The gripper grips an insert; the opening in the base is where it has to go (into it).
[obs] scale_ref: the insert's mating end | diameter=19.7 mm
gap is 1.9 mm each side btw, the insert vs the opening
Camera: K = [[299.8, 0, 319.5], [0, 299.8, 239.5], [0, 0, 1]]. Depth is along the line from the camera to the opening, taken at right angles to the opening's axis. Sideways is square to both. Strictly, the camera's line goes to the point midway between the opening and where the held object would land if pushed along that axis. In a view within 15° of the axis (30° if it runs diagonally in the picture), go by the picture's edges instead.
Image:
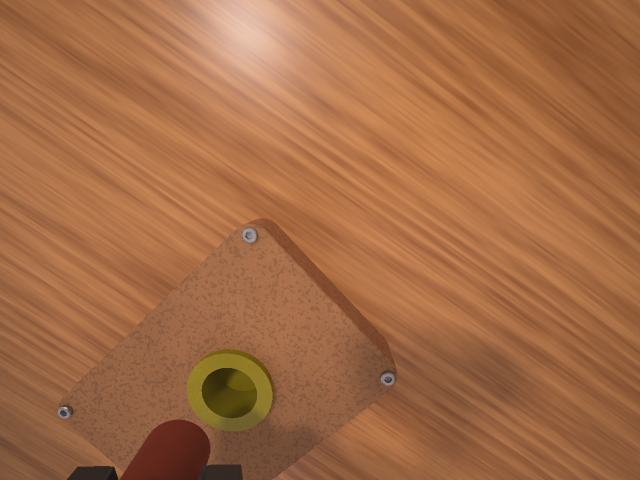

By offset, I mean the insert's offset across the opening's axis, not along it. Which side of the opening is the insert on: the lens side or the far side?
the lens side
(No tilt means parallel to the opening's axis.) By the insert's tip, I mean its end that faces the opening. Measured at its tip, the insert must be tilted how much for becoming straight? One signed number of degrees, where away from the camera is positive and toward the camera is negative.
-8.9°
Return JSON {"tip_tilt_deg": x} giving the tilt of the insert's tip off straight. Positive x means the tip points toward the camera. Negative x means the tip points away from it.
{"tip_tilt_deg": -8.9}
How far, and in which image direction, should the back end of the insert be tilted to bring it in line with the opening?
4.2° to the left
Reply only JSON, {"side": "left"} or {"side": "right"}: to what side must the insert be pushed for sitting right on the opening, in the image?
{"side": "right"}
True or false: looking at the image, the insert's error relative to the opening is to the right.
False
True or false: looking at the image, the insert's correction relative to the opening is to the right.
True
